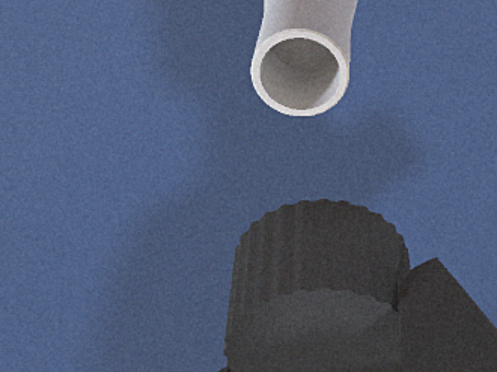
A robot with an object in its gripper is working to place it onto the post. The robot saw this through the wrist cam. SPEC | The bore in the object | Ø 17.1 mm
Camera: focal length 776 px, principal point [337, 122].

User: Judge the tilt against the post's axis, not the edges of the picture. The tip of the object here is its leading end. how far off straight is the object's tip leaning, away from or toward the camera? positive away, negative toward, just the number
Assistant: -6°
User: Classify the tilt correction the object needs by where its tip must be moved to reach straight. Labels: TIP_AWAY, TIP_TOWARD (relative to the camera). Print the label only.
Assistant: TIP_AWAY
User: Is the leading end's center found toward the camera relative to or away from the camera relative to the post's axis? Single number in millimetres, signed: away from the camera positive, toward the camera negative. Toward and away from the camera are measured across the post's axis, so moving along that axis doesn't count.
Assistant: 2
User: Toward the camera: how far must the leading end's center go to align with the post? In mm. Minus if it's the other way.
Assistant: 2
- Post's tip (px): [300, 74]
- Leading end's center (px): [321, 263]
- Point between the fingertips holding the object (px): [328, 326]
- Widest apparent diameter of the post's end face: 99 px
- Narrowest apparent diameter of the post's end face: 87 px
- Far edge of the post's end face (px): [296, 117]
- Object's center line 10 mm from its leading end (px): [321, 331]
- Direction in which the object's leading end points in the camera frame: [-0.02, -0.61, 0.80]
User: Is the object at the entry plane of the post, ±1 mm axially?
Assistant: No
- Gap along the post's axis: 44 mm
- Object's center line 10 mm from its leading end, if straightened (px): [317, 324]
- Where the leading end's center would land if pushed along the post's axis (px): [332, 88]
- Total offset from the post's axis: 6 mm
